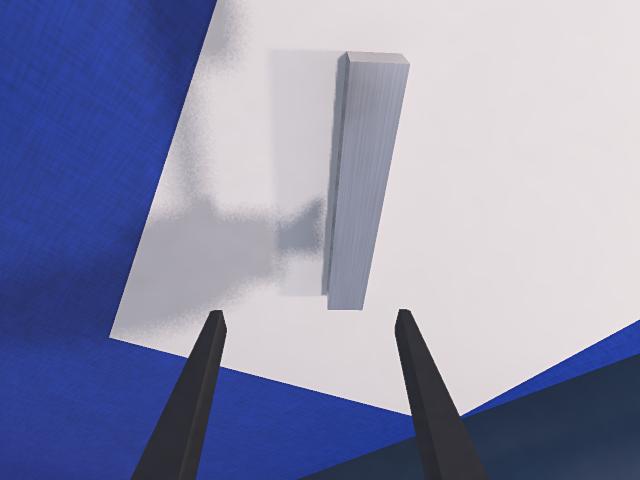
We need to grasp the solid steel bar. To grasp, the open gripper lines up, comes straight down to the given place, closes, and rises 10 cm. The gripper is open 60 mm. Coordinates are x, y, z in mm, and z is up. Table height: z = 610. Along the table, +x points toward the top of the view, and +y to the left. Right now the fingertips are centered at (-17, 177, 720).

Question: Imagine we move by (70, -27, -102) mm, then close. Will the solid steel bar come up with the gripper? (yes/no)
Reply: no
